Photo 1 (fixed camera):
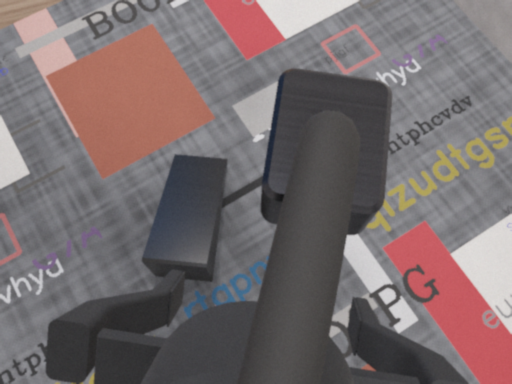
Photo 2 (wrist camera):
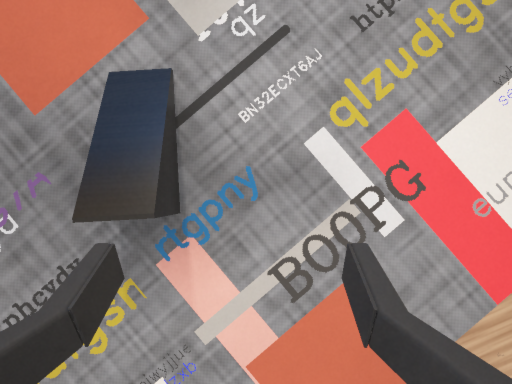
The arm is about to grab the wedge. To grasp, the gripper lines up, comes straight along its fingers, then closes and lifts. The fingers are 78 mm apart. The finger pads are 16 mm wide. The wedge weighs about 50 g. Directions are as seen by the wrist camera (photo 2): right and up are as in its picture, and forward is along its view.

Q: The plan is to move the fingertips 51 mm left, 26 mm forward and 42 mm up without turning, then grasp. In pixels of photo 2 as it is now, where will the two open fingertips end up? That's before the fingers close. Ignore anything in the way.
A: (30, 151) and (208, 150)

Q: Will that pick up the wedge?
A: Yes

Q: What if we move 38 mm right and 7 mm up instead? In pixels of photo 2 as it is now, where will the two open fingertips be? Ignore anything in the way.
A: (230, 240) and (455, 240)
